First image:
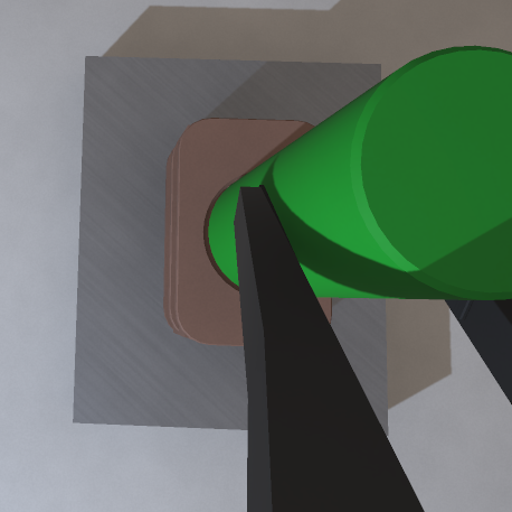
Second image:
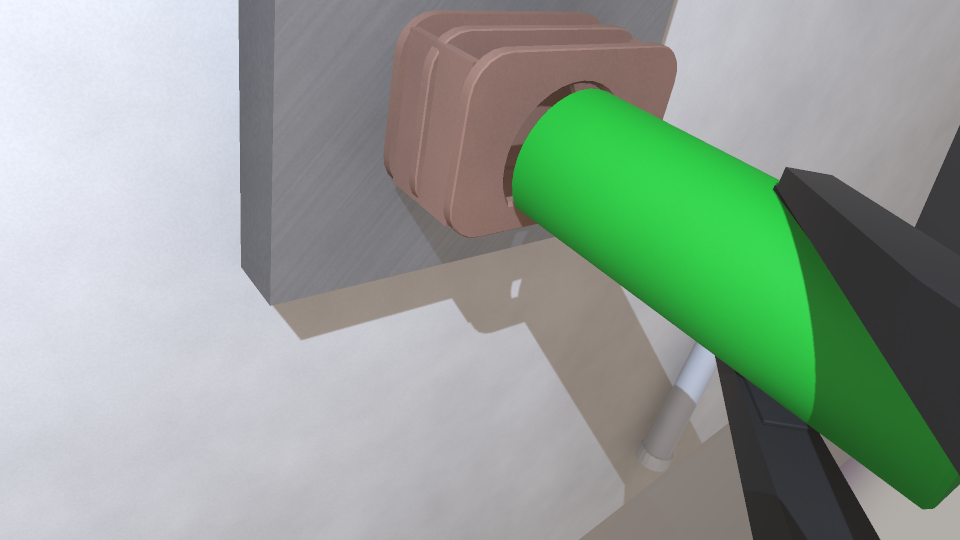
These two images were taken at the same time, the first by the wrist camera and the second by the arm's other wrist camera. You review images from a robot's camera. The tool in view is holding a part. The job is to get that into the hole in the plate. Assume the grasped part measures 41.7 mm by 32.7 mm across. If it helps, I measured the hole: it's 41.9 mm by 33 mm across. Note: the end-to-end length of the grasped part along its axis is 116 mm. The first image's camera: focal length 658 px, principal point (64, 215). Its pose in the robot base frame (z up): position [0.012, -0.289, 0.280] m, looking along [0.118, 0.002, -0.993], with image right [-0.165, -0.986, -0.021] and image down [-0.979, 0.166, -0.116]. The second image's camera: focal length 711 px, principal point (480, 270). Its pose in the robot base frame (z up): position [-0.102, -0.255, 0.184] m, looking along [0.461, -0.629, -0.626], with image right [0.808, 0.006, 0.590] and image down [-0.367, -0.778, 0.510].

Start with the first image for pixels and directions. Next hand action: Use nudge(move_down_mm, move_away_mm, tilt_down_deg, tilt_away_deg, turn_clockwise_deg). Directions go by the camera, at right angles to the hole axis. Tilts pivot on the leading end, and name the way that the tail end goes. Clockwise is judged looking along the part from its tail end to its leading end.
nudge(0.0, -0.1, 0, 0, 0)
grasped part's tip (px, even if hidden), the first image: (269, 233)
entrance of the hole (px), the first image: (268, 234)
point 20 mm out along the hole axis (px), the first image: (287, 228)
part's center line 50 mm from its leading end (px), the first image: (326, 216)
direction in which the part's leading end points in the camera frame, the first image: [0.01, 0.12, 0.99]
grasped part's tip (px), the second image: (568, 159)
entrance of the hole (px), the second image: (564, 156)
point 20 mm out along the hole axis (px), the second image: (615, 188)
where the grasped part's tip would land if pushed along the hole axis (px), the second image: (564, 157)
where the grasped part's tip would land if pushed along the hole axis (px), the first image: (268, 234)
